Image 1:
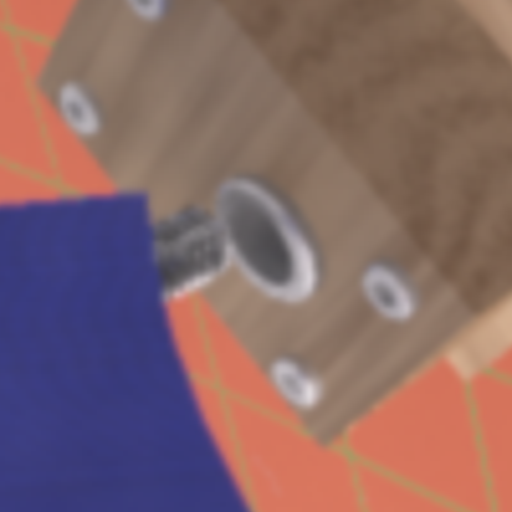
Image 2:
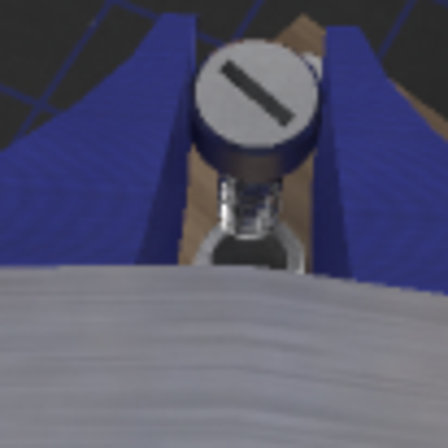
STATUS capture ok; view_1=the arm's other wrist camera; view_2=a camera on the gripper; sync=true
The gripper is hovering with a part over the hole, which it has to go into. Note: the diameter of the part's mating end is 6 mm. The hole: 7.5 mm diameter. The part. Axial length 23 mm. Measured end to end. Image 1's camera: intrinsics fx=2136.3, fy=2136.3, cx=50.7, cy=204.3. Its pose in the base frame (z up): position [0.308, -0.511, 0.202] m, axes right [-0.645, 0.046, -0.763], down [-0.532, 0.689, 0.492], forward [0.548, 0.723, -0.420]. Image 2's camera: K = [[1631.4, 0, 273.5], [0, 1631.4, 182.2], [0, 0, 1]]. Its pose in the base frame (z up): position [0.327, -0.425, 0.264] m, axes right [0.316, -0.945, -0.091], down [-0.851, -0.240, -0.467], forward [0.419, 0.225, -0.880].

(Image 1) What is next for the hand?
Tilt the part's back end 5.8° down in the image and 5.2° away from the camera, pivoting on its tip. Shift the part 3 mm down in the image and 3 mm toward the camera. Then guide it straight in.
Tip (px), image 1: (206, 238)
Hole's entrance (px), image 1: (260, 244)
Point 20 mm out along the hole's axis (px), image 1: (61, 381)
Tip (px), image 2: (248, 213)
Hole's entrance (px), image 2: (248, 261)
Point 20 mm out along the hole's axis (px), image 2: (224, 161)
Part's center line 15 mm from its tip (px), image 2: (253, 137)
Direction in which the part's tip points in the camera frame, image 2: [-0.05, 0.46, 0.89]
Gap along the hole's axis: 2 mm
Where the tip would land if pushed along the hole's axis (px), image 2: (250, 222)
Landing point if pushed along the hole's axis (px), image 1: (223, 227)
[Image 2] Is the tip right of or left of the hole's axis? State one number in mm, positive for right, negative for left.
1
